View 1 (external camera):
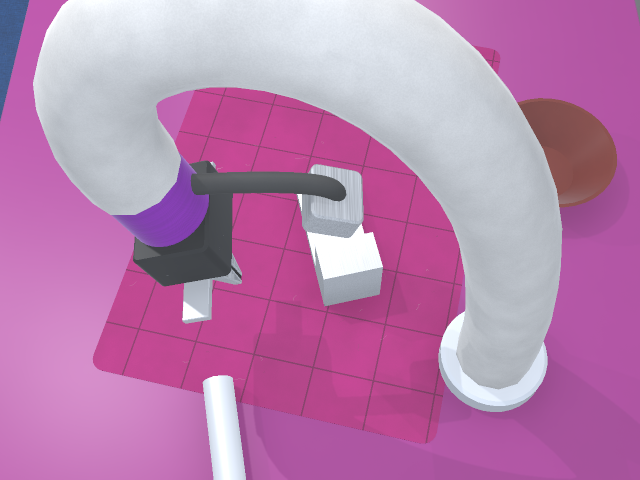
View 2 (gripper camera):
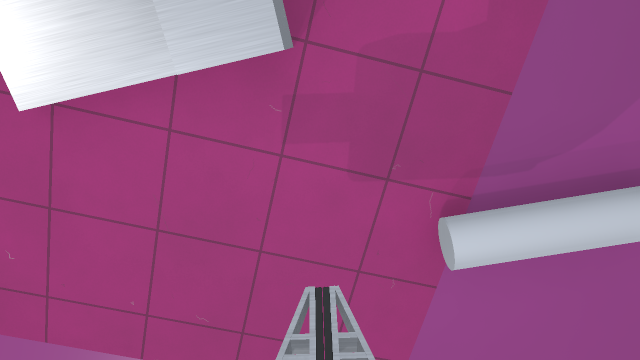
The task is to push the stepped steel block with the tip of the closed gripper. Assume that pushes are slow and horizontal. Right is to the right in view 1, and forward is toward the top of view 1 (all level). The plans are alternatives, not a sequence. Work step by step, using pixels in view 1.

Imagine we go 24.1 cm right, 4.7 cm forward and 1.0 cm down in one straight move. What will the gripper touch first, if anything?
Path of the gripper's tip: (238, 278) to (529, 231)
Height above the table: 8.4 cm to 7.4 cm
Nothing is in the way.
Answer: Nothing

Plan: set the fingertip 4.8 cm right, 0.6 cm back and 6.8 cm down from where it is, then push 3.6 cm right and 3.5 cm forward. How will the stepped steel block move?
Center of mass: (342, 253)
Path: (300, 318) to (341, 281)
Looking along the push, its line passes 1.8 cm right of the center of mass.
Pushing on the right turns it counterclockwise.
Answer: It slides, and turns counterclockwise by about 15° (seen from above).

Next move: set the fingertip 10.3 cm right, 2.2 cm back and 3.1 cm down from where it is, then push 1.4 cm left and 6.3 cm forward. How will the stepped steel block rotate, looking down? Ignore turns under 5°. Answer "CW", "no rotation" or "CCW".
Center of mass: (342, 253)
Path: (366, 318) to (347, 249)
Looking along the push, its line passes 0.1 cm right of the center of mass.
That leaves almost no lever to turn it.
Answer: no rotation
